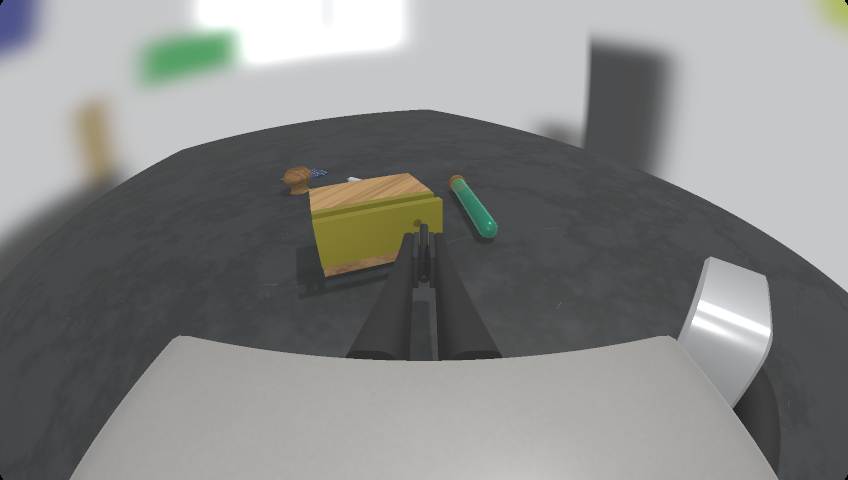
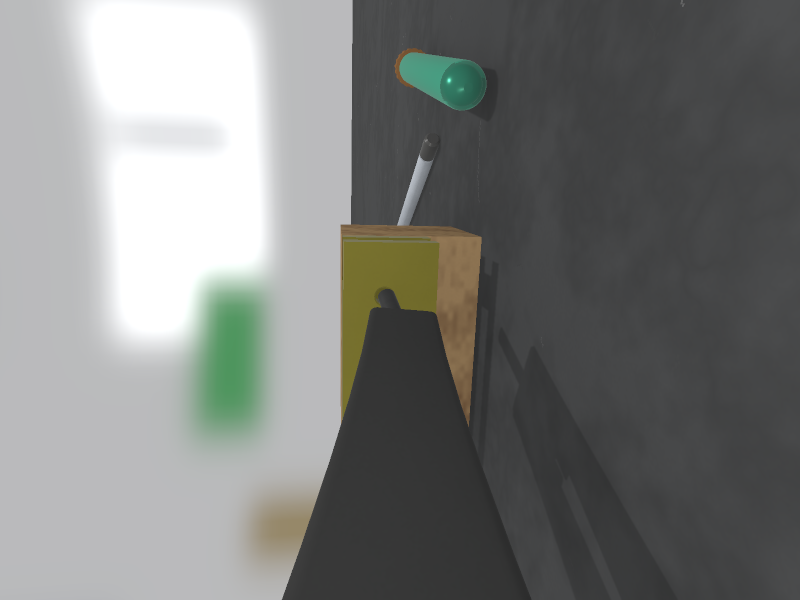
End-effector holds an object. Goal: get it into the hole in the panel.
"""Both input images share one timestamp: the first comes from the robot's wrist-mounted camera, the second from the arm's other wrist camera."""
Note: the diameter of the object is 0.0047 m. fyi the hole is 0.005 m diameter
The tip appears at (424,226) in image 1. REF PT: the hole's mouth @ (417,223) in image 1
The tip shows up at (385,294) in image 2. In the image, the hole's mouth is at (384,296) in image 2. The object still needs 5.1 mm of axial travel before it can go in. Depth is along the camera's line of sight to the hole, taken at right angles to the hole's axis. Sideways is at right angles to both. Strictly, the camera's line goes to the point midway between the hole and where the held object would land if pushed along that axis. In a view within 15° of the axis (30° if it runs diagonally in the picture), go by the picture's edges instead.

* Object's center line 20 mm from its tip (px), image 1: (424,249)
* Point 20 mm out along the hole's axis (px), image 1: (431,239)
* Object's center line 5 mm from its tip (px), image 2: (390,305)
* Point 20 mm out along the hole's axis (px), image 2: (393,315)
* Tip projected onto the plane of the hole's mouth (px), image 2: (383,290)
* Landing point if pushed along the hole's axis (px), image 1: (420,222)
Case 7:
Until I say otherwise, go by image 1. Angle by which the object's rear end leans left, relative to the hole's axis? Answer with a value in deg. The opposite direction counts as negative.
22
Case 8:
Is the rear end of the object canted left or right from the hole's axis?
Left
